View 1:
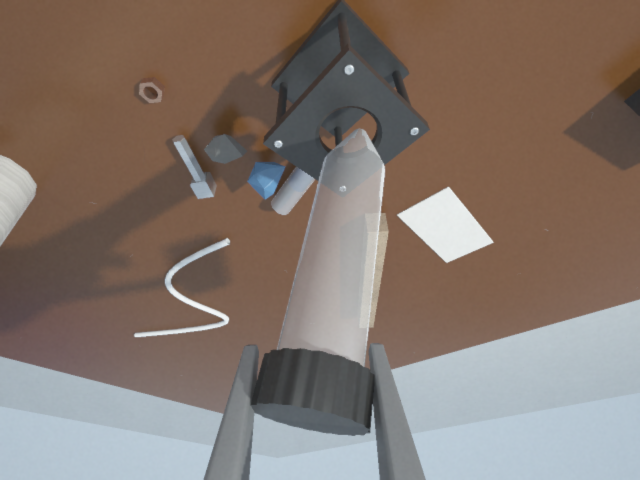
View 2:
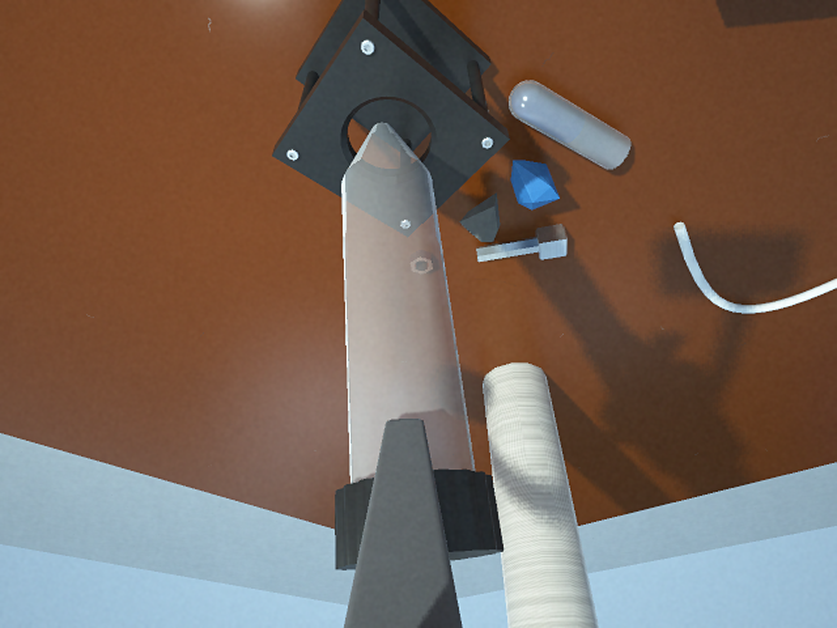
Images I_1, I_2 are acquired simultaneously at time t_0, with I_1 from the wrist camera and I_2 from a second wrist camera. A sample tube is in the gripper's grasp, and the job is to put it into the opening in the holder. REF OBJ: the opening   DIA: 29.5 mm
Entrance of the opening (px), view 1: [348, 136]
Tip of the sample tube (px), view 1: [359, 134]
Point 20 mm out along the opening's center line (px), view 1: [351, 162]
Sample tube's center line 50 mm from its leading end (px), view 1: [346, 210]
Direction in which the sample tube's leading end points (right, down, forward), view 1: [0.17, -0.80, 0.57]
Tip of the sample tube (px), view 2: [382, 131]
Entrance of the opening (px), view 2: [389, 143]
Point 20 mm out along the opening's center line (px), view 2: [387, 177]
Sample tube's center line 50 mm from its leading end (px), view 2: [392, 251]
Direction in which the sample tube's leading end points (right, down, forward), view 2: [-0.10, -0.87, 0.49]
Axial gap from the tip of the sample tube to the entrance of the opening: 0.9 mm
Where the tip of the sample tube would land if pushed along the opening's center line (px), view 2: [382, 129]
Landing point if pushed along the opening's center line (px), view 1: [359, 133]

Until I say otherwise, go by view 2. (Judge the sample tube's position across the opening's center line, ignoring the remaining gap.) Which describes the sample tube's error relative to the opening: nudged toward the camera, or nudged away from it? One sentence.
It's nudged toward the camera.

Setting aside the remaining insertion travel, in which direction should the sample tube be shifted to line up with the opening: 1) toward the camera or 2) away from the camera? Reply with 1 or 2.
2

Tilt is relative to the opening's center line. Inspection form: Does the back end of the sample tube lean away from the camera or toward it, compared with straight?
The back end leans 10° away from the camera.

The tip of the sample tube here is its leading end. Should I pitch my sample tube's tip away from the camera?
Yes.

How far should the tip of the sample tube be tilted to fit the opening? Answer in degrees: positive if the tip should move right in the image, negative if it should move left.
+6°

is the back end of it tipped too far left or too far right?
right

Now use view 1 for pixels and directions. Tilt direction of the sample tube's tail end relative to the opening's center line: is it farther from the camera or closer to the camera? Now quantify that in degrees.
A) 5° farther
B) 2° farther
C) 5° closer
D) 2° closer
B

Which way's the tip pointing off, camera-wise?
Toward the camera.
